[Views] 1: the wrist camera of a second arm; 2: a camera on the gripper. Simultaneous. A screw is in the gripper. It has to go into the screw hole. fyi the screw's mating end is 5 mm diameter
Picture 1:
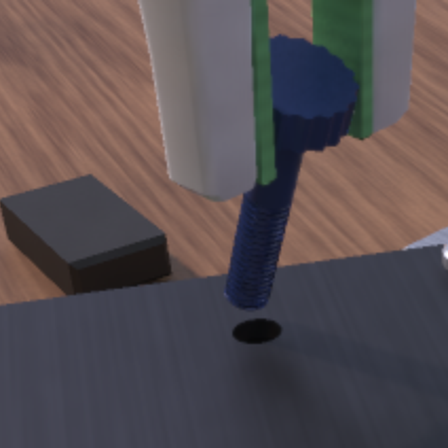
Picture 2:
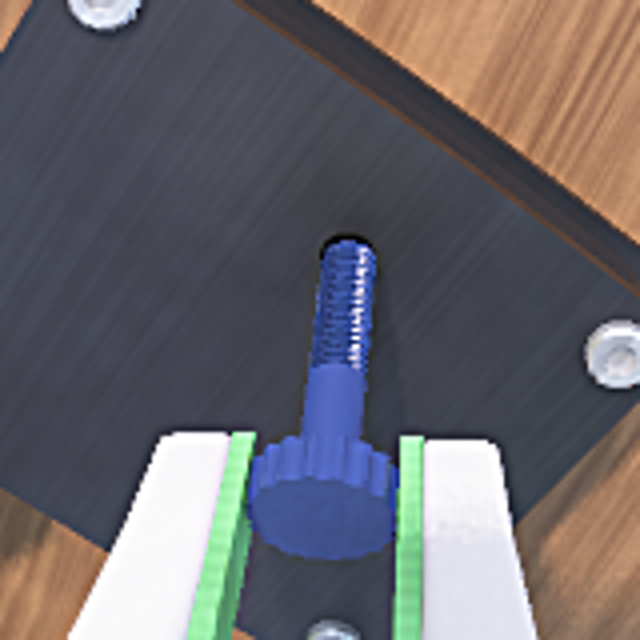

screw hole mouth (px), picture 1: (257, 331)
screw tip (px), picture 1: (246, 295)
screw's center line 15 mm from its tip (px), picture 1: (270, 186)
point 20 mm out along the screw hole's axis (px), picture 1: (236, 153)
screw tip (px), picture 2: (349, 259)
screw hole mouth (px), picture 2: (347, 259)
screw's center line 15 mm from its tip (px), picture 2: (336, 388)
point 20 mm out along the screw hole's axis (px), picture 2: (329, 358)
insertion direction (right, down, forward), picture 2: [0.07, -0.53, 0.84]
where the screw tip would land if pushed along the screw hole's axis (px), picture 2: (352, 244)
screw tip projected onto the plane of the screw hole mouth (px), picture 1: (250, 325)
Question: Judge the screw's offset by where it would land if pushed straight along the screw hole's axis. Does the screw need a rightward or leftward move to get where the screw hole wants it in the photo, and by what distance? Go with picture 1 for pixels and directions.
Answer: Rightward, 1 mm
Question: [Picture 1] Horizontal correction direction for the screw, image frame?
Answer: right
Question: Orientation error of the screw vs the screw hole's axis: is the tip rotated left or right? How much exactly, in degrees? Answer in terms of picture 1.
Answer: 14° left
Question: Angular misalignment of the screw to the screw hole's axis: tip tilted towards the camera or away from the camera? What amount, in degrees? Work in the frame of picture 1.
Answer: 17° away
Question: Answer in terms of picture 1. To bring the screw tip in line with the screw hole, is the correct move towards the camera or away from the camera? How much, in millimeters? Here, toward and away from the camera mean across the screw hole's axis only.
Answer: 1 mm towards
